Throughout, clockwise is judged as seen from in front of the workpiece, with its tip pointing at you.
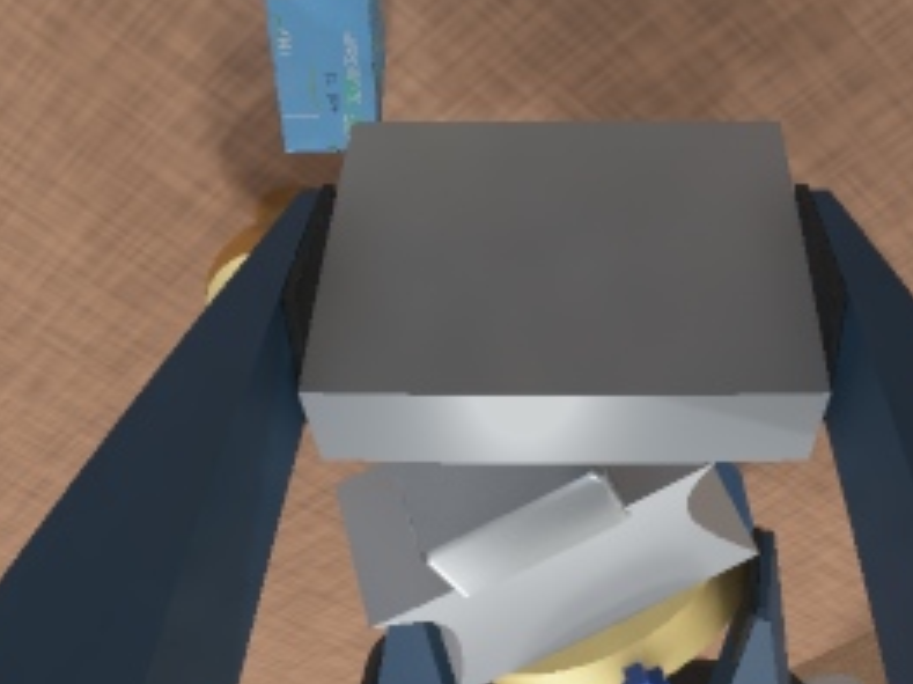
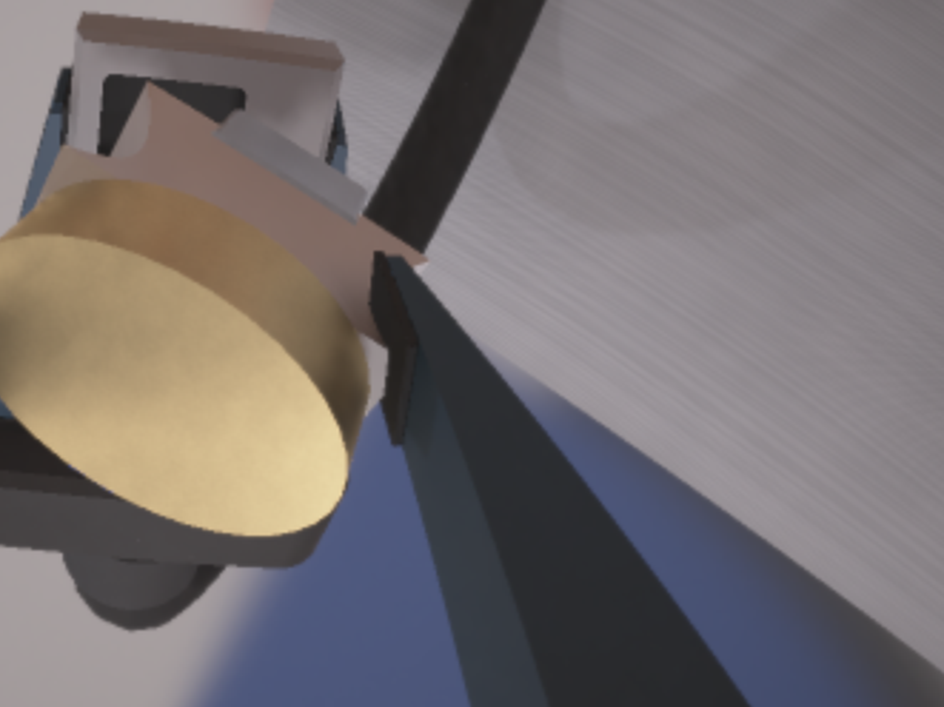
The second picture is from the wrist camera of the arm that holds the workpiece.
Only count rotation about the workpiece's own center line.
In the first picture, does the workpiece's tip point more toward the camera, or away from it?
Toward
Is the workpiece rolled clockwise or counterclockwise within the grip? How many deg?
Counterclockwise, 28°
